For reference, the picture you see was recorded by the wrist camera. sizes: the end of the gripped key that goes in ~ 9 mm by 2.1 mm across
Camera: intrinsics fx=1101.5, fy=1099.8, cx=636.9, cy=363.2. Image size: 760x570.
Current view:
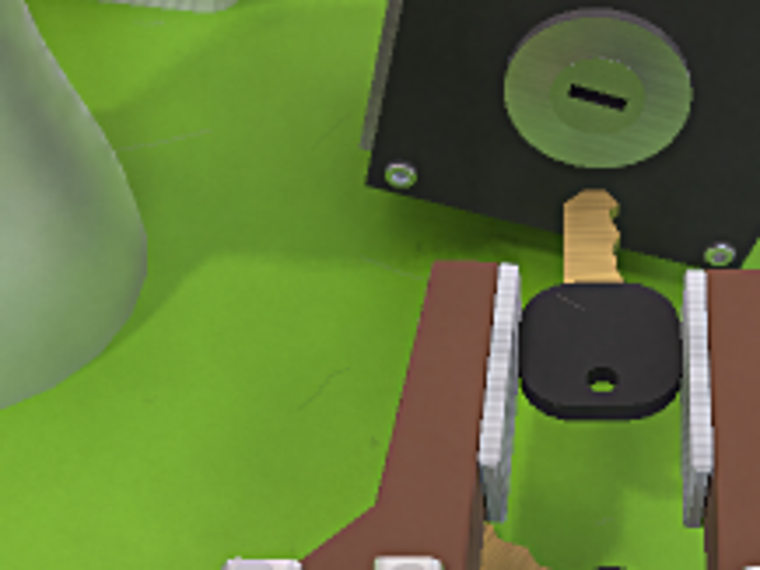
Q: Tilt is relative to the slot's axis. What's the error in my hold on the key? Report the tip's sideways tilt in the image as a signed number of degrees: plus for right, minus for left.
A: -3°
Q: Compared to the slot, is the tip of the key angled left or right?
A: Left.
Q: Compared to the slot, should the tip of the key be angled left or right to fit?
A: Right.
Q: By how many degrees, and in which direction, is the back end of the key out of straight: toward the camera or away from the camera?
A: 2°, toward the camera
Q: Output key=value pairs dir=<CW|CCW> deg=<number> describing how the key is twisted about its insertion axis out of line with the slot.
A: dir=CCW deg=17
